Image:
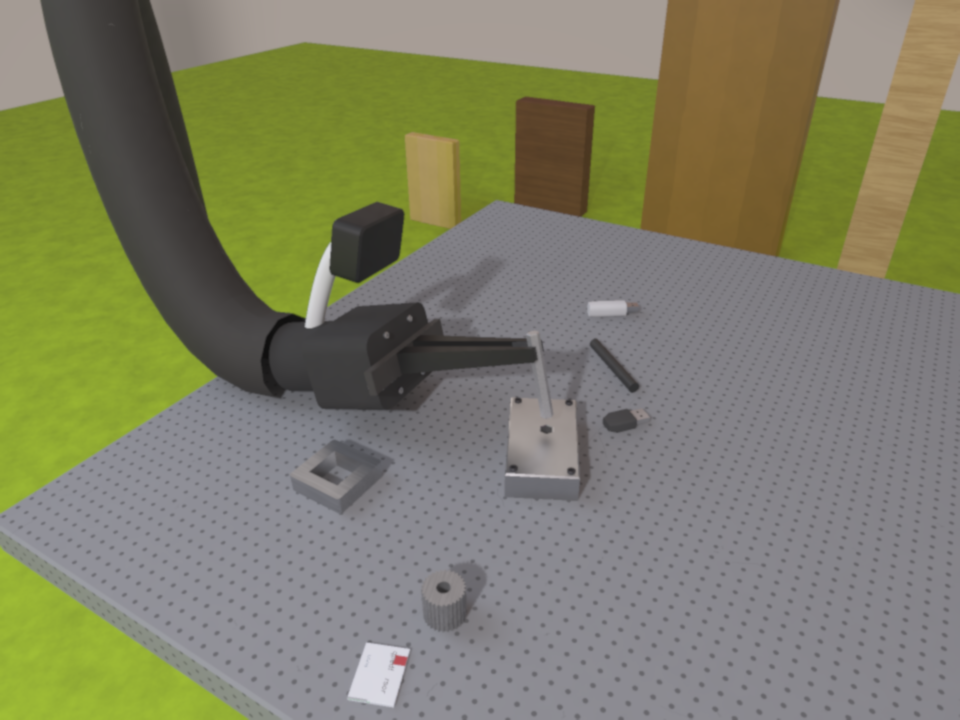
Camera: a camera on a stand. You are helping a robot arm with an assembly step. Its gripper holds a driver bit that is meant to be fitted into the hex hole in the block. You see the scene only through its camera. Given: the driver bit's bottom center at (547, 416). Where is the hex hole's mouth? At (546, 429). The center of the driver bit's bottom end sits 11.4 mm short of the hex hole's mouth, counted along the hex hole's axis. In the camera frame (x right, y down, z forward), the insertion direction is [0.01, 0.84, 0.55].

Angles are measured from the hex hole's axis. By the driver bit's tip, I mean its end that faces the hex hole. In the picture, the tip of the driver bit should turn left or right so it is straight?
left
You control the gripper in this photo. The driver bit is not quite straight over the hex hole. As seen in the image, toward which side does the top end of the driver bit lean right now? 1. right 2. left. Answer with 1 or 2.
2
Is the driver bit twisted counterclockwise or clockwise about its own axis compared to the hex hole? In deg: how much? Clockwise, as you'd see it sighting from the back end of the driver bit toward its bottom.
Unclear from this view: somewhere between 26.0° clockwise and 4.0° counterclockwise. I'd look again from closer, or from another side.
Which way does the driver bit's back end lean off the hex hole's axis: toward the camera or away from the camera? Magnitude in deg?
Away, 11.4°
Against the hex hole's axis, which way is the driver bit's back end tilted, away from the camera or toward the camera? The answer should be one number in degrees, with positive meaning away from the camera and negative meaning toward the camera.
11.4
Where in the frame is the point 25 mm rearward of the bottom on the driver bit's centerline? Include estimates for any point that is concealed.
(541, 383)
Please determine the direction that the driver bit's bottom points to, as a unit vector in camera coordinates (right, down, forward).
[0.19, 0.92, 0.35]
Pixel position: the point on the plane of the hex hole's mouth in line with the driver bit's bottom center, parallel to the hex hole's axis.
(546, 429)
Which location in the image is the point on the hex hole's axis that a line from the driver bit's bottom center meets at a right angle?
(547, 416)
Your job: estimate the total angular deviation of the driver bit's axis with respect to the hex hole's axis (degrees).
16.2°
